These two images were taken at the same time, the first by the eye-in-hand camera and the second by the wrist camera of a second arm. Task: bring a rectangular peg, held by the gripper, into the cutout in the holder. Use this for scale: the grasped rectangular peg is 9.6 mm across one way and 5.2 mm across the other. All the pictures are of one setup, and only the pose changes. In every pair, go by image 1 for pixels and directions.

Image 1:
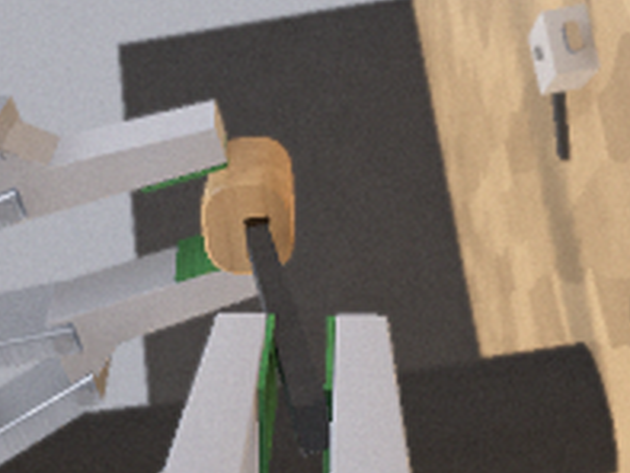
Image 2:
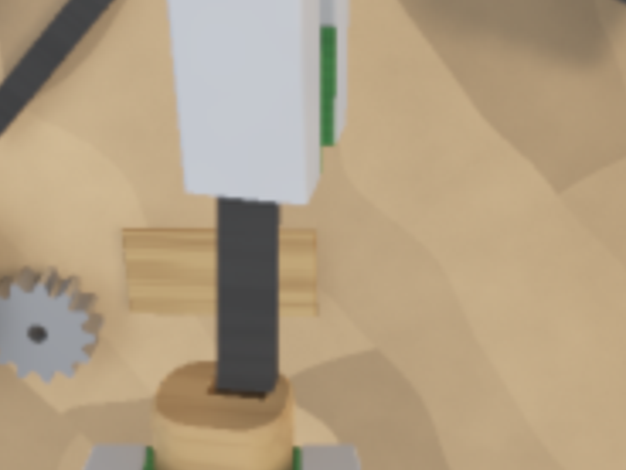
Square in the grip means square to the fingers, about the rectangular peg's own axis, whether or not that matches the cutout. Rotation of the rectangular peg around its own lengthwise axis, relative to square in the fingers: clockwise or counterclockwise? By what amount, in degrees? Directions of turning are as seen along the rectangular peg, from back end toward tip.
counterclockwise, 7 degrees
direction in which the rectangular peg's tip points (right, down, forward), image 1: [-0.21, -0.27, 0.94]

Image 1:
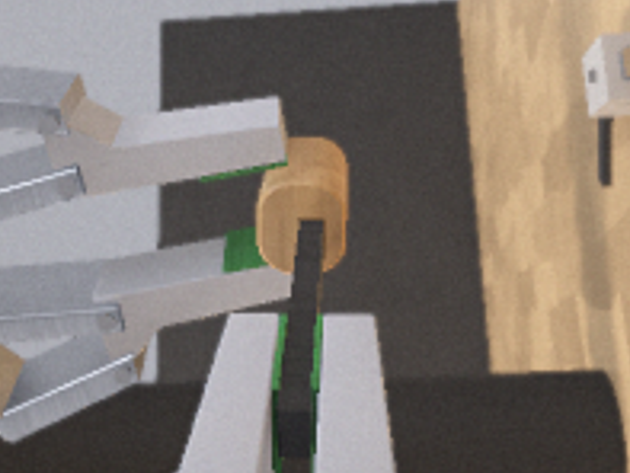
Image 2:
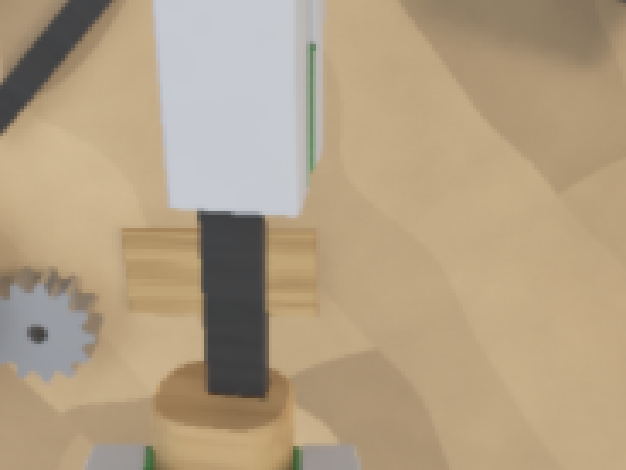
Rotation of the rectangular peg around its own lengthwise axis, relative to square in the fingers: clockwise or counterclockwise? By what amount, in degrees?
0 degrees
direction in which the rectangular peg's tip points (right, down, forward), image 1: [0.02, -0.30, 0.95]

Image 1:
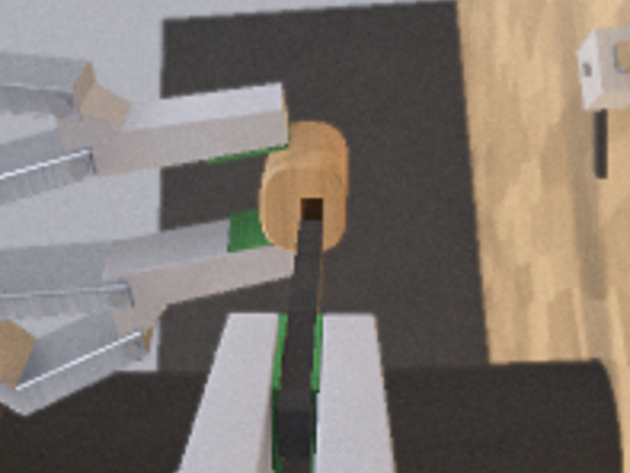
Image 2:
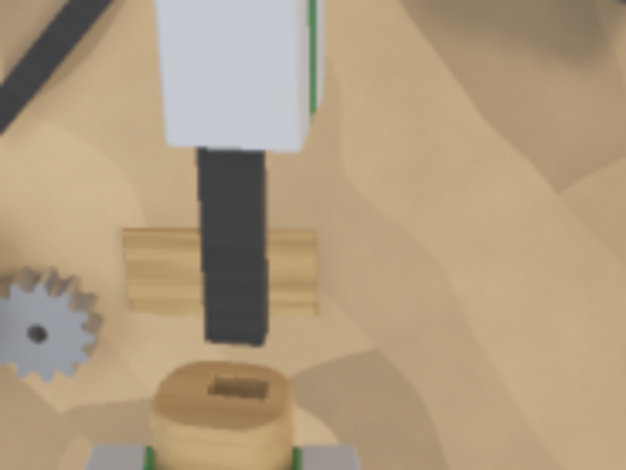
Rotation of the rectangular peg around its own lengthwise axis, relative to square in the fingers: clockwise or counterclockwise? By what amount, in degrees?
0 degrees
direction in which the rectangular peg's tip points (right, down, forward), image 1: [0.02, -0.30, 0.95]

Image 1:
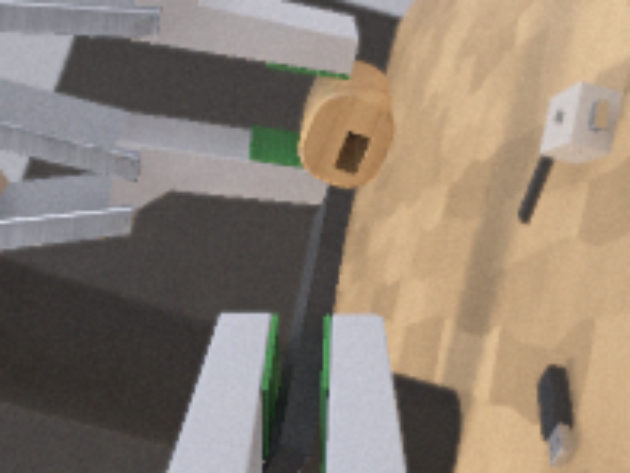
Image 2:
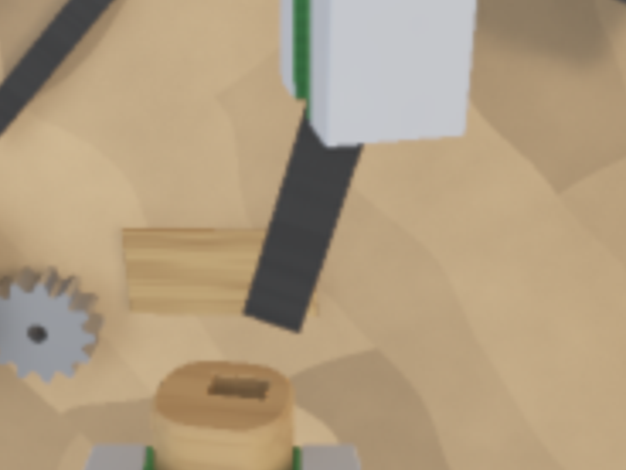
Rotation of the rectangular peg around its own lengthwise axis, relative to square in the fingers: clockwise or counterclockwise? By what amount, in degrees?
clockwise, 21 degrees
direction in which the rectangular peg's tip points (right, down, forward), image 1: [0.13, -0.54, 0.83]

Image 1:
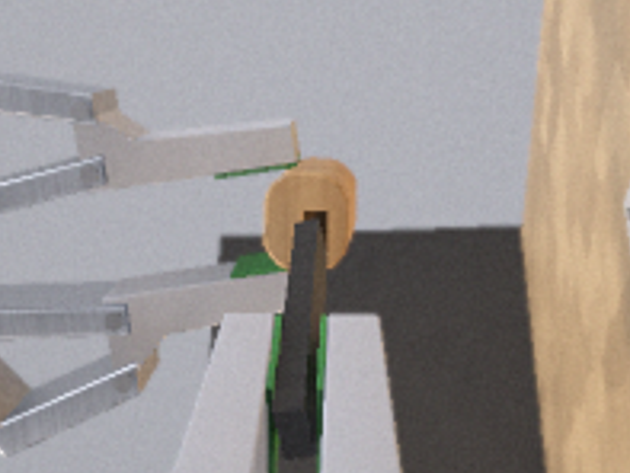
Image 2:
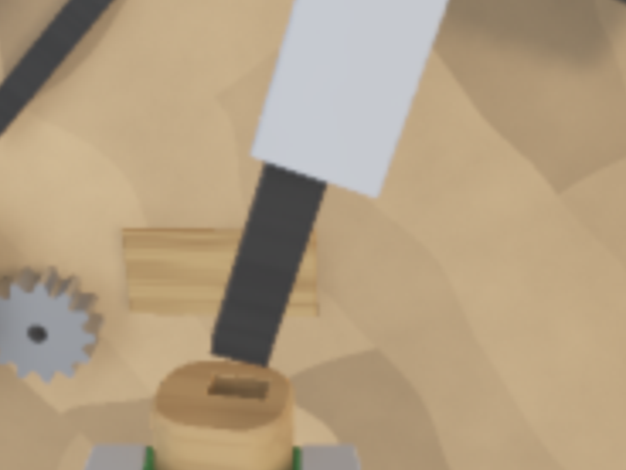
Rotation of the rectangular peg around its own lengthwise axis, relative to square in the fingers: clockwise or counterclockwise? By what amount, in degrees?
counterclockwise, 13 degrees
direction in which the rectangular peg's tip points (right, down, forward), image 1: [0.02, -0.30, 0.95]
